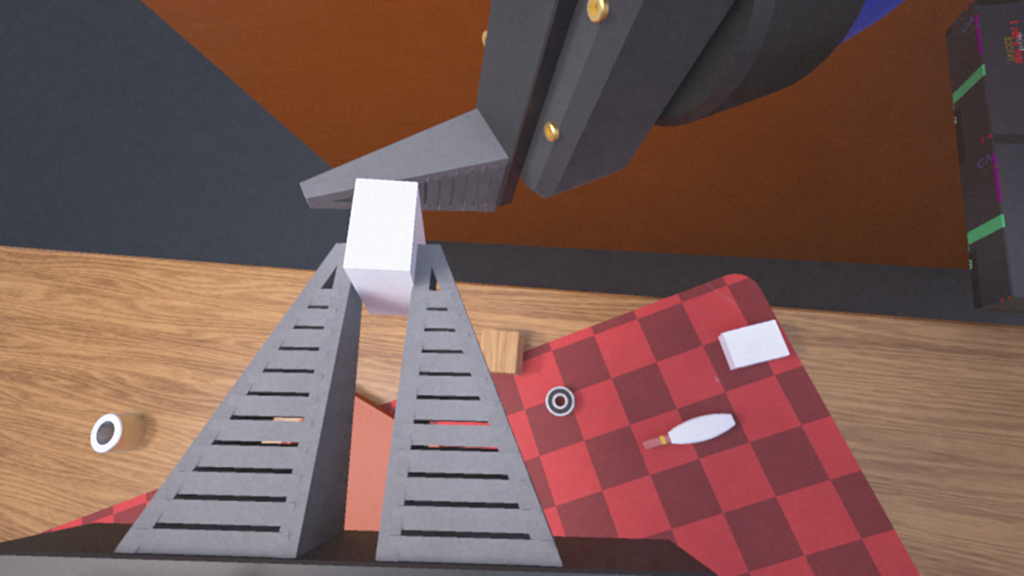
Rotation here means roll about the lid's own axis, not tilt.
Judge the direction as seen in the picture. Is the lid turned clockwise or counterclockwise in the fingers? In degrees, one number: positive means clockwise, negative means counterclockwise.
8
